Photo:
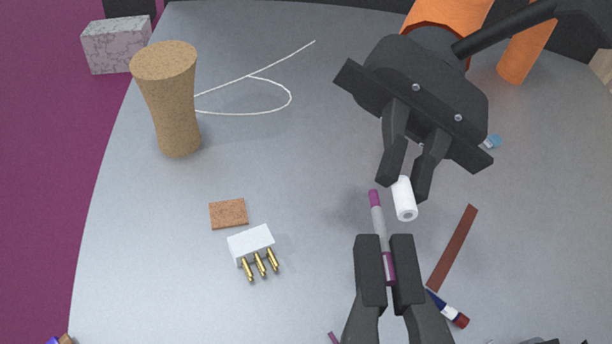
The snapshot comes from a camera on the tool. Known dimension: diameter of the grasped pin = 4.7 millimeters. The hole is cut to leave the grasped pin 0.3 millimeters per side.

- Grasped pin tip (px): (372, 192)
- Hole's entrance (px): (408, 215)
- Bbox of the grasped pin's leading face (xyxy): [367, 188, 377, 195]
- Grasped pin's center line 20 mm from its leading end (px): (379, 225)
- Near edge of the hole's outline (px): (407, 212)
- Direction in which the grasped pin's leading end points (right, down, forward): [0.00, -0.64, 0.77]
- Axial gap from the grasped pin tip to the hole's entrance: 1.8 mm
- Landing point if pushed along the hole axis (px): (372, 189)
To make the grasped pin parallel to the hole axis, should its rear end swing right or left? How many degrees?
2° left
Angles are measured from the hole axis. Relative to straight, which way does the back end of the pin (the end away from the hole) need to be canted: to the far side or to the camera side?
Far side
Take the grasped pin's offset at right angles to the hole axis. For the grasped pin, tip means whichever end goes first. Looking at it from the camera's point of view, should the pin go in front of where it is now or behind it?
behind
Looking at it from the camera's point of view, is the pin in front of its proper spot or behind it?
front
